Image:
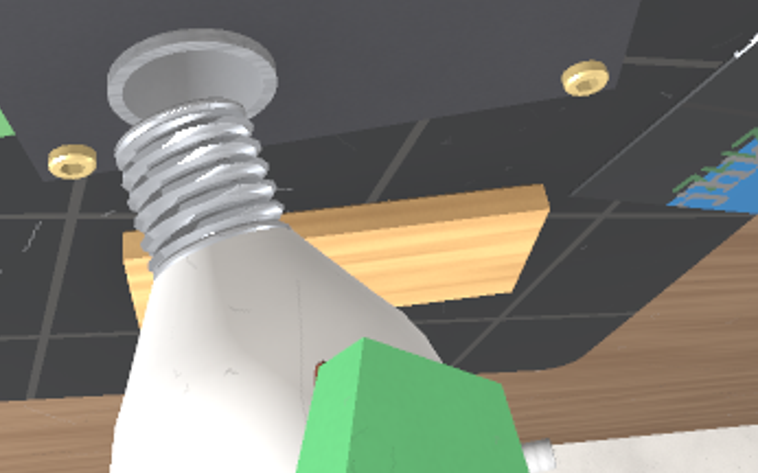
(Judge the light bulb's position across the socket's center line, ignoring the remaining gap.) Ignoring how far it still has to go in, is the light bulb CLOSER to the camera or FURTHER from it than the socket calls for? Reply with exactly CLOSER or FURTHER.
CLOSER
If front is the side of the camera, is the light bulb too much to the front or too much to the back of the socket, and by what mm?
Too much to the front, 1.5 mm.
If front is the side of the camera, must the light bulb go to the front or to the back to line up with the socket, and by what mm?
To the back, 1.5 mm.
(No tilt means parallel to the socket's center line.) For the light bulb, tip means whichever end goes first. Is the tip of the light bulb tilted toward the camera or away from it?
toward
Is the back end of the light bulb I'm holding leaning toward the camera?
No.
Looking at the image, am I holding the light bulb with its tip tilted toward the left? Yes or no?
Yes
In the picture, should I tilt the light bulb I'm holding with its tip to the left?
No
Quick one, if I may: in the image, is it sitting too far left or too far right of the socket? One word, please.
left
